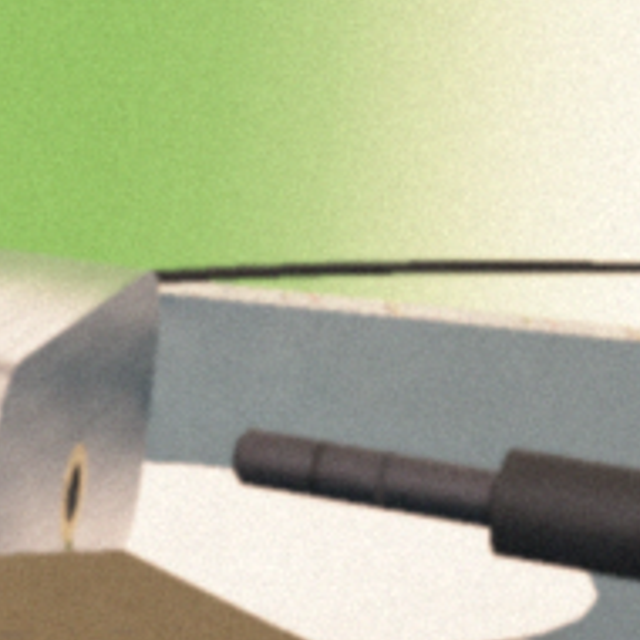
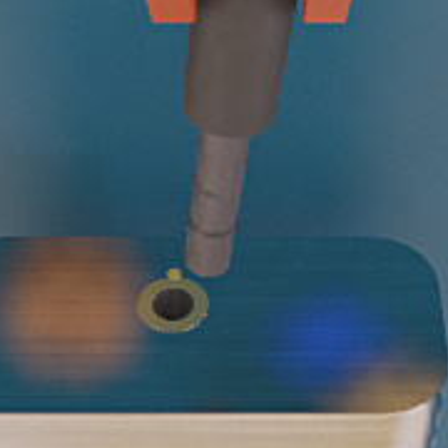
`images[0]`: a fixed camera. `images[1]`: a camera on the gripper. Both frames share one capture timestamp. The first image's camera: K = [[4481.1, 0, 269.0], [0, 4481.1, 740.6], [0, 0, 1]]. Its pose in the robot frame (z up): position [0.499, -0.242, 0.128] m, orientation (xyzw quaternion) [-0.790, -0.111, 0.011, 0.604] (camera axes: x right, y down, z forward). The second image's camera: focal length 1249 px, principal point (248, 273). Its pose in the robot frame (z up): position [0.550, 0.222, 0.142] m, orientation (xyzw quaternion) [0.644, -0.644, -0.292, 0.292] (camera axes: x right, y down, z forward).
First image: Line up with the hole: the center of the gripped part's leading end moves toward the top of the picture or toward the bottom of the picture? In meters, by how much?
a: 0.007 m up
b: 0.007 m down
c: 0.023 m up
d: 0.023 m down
b
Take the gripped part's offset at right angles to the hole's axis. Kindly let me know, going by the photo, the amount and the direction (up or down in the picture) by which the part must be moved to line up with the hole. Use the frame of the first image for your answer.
Down, 7 mm
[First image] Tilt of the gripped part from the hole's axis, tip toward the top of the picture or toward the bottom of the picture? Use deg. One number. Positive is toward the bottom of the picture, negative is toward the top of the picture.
-1
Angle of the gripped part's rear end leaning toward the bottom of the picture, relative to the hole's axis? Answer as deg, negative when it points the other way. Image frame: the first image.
1
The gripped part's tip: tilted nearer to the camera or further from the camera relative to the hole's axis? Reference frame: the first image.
Further
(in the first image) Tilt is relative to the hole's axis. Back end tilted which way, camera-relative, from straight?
Toward the camera.
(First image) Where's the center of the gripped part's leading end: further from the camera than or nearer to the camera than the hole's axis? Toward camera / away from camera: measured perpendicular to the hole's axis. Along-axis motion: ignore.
Nearer
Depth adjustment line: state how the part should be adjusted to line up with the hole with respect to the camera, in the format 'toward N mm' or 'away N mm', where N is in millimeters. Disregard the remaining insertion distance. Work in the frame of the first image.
away 8 mm
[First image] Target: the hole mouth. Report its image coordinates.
(72, 493)
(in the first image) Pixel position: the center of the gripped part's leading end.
(238, 455)
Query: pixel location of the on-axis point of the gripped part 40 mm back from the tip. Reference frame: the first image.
(594, 517)
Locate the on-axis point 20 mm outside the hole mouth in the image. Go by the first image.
(248, 521)
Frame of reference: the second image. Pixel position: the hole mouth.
(172, 304)
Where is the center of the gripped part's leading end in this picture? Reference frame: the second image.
(206, 264)
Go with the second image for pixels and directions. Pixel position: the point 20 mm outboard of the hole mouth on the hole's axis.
(166, 216)
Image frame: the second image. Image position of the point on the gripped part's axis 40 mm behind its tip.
(238, 41)
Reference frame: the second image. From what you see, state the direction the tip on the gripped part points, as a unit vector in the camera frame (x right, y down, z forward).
[-0.12, 0.65, 0.75]
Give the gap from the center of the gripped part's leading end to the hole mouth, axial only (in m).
0.019 m
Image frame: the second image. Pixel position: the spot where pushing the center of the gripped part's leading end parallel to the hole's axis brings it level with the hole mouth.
(209, 346)
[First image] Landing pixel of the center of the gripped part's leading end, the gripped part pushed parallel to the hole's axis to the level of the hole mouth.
(68, 428)
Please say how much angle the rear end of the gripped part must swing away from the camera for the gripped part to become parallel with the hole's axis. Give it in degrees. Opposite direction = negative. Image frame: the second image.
1
